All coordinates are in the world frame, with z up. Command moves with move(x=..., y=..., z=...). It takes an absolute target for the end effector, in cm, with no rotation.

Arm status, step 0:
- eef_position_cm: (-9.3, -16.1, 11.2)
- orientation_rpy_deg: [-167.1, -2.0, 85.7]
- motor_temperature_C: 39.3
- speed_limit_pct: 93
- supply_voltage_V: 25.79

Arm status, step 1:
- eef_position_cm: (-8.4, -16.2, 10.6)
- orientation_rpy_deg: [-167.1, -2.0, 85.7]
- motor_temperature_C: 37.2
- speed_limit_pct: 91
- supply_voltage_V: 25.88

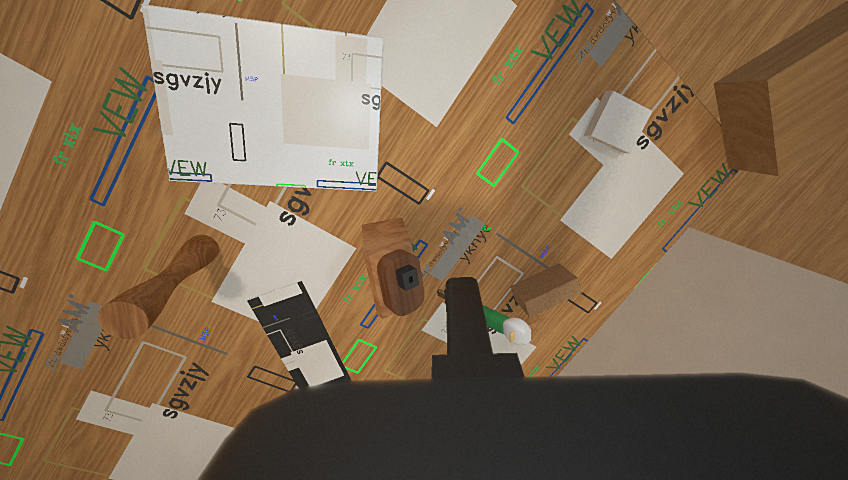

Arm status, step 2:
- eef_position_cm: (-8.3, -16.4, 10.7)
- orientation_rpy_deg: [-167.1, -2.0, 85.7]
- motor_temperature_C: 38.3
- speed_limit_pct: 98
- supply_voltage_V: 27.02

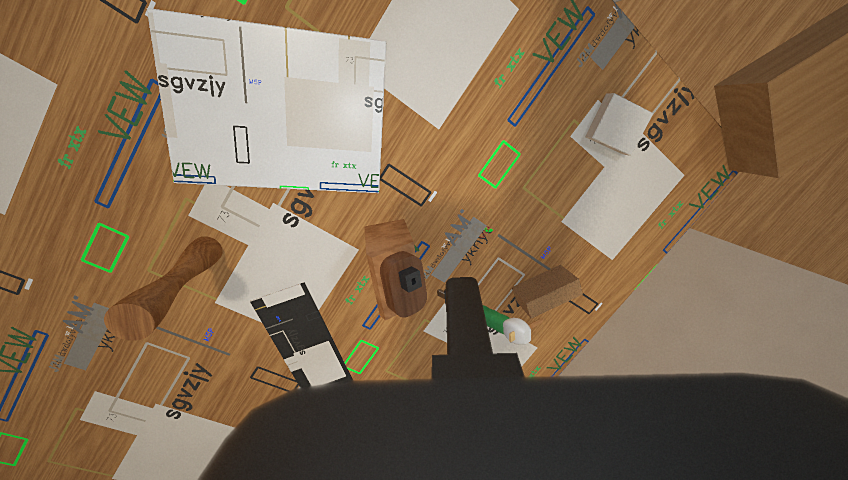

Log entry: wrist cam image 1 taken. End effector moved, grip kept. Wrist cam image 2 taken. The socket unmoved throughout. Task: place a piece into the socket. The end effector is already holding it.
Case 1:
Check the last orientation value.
[-167.1, -2.0, 85.7]

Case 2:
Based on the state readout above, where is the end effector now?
(-8.3, -16.4, 10.7)
